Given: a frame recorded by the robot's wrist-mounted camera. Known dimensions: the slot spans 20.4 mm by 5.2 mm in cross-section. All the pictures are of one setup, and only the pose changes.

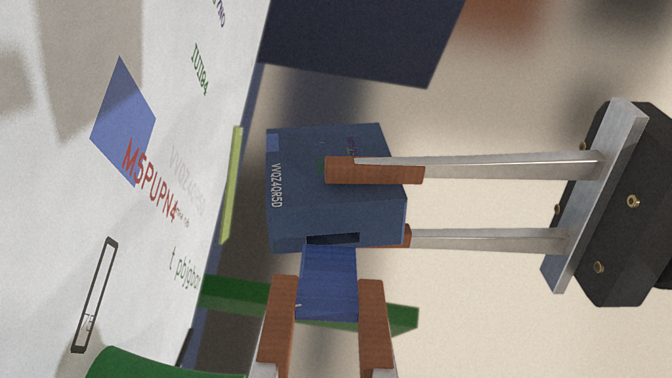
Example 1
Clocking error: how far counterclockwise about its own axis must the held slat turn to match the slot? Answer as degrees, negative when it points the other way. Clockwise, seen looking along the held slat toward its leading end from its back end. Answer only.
4.3
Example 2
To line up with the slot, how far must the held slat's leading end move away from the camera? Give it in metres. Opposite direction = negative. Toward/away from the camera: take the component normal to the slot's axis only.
0.002
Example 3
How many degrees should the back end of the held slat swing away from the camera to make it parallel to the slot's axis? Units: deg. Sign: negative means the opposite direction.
10.9
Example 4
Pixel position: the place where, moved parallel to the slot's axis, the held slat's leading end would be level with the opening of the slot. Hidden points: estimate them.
(327, 235)
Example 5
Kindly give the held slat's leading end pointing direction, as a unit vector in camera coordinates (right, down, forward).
[0.01, -0.44, 0.90]

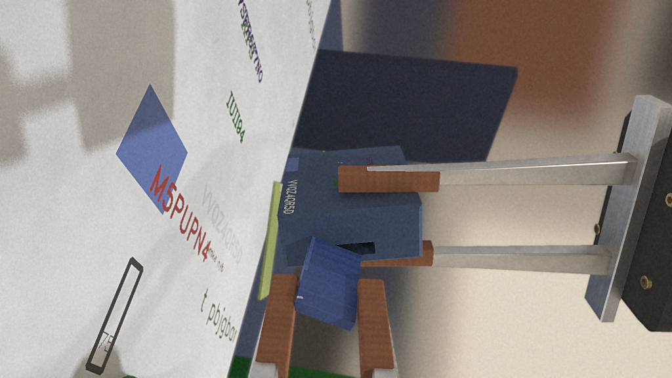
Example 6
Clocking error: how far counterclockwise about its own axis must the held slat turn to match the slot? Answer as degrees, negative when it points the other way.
26.4
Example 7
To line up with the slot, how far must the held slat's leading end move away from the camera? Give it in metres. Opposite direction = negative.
0.001
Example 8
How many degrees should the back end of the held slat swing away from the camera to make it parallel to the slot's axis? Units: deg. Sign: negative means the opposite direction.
-0.1
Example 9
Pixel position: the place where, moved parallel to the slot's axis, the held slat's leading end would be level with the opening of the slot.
(334, 247)
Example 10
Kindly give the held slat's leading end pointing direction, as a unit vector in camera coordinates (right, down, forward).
[0.09, -0.44, 0.89]

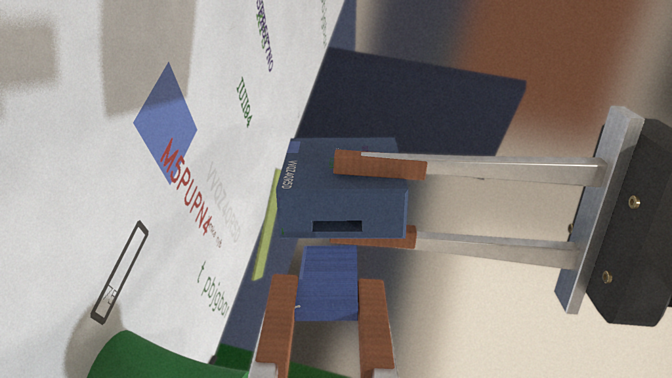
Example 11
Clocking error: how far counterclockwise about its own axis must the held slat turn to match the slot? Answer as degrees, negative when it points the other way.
-1.0
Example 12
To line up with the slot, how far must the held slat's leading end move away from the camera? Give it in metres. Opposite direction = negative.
0.002
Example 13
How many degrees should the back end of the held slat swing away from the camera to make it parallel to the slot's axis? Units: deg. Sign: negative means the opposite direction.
0.2
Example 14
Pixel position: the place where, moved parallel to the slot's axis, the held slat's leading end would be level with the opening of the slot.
(331, 222)
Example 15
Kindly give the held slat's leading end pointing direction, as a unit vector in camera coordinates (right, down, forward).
[0.03, -0.43, 0.90]

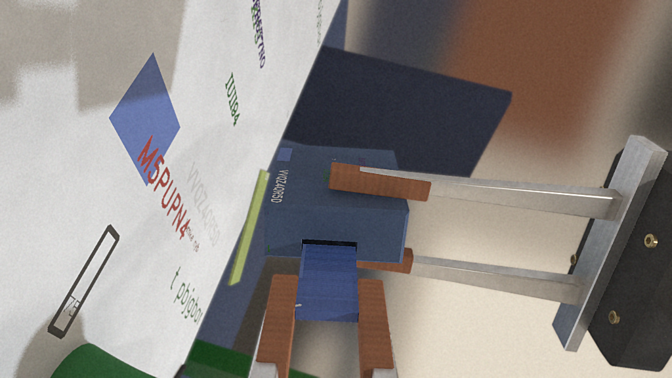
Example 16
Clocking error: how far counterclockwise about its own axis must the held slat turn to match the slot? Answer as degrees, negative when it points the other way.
0.0
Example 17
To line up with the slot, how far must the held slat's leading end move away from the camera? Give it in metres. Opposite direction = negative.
0.000
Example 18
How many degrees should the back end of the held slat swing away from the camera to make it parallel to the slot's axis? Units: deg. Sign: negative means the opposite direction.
0.0
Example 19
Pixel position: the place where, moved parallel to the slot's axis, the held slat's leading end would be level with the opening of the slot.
(329, 246)
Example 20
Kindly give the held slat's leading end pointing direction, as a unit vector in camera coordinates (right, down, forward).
[0.01, -0.44, 0.90]

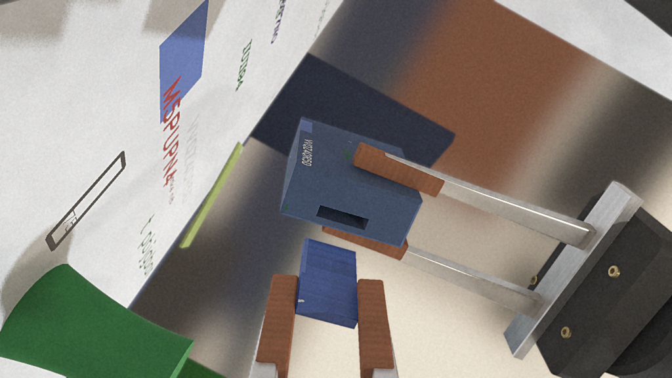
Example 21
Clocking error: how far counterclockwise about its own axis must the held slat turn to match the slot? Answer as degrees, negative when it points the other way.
-0.6
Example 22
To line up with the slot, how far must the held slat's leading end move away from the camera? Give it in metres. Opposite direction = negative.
-0.003
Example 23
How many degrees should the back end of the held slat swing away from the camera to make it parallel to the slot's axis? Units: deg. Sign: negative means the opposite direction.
-1.9
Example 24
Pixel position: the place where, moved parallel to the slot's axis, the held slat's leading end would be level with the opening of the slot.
(328, 225)
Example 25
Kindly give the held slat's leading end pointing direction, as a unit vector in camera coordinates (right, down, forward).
[0.01, -0.46, 0.89]

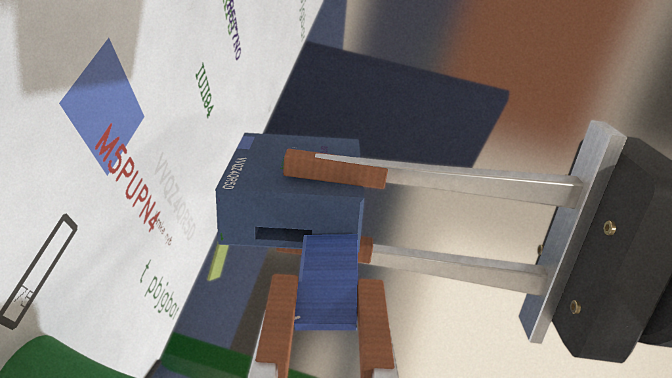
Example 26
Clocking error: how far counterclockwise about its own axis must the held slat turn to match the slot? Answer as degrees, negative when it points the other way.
-6.6
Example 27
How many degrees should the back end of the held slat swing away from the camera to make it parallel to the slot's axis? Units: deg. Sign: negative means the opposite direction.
-16.3
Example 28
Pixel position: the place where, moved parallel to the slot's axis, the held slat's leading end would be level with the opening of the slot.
(331, 236)
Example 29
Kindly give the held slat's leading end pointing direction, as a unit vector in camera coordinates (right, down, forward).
[0.04, -0.67, 0.74]

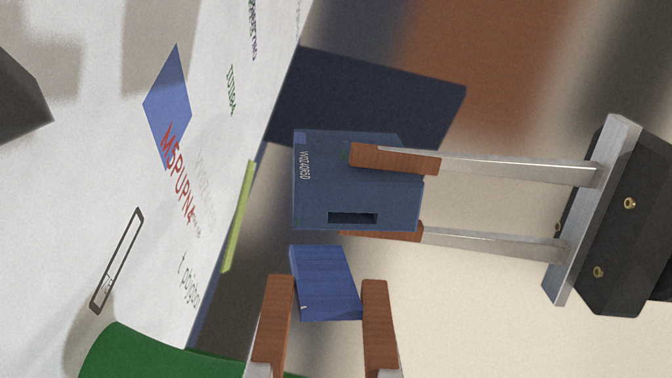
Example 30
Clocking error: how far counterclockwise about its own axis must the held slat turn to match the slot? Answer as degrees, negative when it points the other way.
2.9
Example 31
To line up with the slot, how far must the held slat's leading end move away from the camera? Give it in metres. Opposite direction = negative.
0.003
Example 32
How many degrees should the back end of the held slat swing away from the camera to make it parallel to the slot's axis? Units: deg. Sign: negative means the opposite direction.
-1.2
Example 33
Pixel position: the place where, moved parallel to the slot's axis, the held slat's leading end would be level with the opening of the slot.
(312, 218)
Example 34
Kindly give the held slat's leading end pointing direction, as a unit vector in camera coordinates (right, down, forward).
[-0.18, -0.45, 0.88]

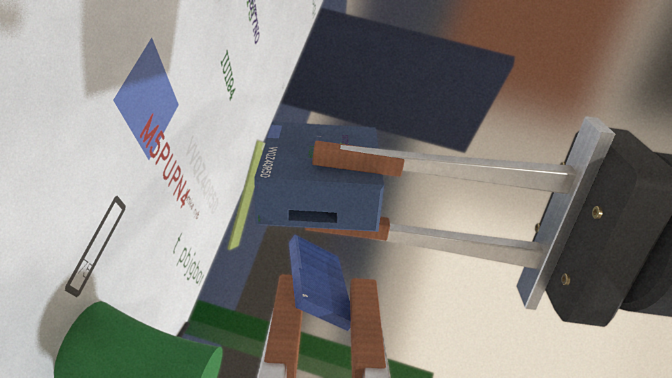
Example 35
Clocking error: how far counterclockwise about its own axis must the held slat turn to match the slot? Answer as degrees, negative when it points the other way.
31.9
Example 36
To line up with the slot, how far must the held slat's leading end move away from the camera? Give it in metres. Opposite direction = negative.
0.003
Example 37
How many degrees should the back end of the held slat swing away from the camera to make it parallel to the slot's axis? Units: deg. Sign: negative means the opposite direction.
4.8
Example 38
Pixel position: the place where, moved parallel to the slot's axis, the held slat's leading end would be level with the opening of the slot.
(317, 210)
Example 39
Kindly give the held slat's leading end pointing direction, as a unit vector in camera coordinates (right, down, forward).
[-0.14, -0.44, 0.89]
